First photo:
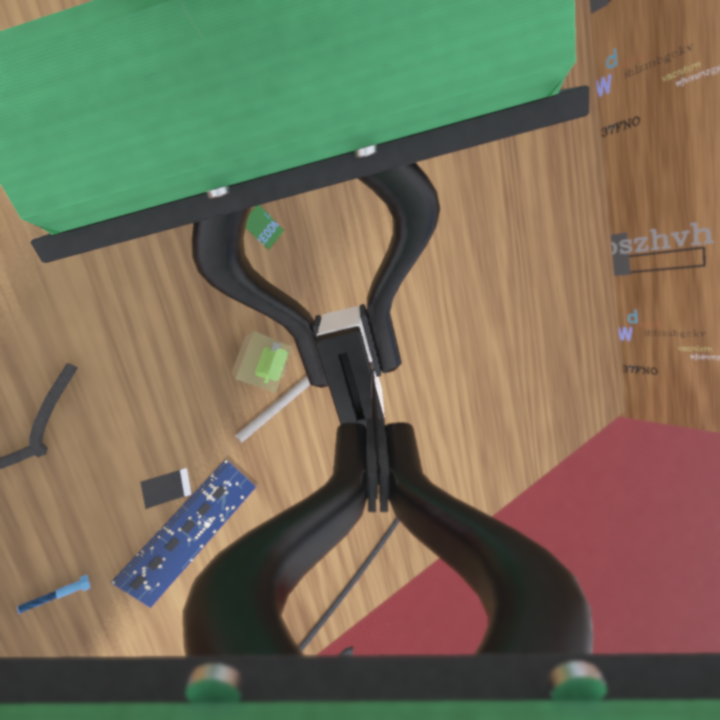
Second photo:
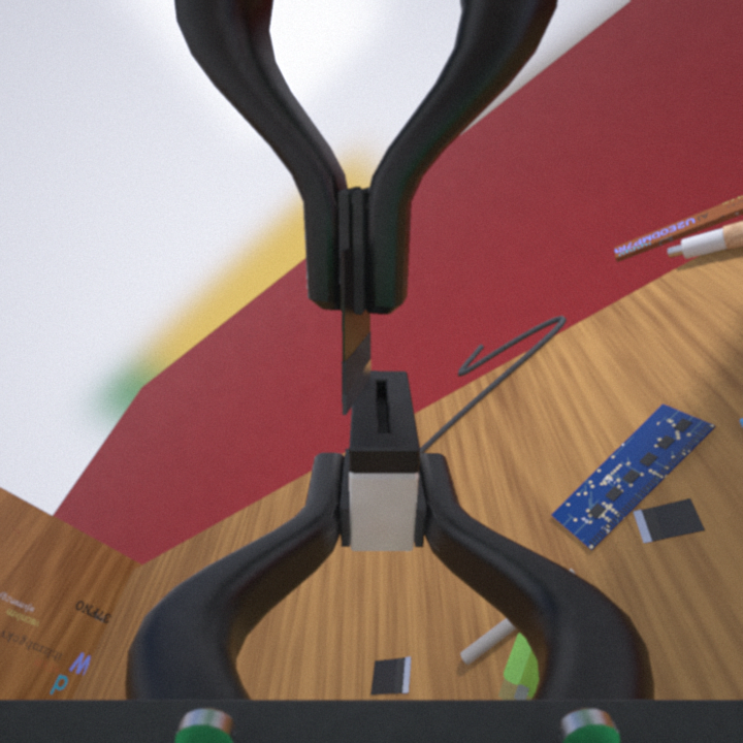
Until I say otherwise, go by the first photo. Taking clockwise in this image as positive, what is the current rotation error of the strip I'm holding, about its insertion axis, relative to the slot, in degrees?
+14°
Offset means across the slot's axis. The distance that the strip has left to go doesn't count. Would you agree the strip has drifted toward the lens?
No
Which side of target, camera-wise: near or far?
Far.
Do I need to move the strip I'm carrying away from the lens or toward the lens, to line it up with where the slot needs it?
I need to move it toward the lens.
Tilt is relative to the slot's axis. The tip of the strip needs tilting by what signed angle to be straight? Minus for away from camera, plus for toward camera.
-4°
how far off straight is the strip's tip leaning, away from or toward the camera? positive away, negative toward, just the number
-4°
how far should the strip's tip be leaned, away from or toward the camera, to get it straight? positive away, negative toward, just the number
+4°
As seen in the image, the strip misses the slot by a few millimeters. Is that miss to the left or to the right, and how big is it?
To the right, 5.2 mm
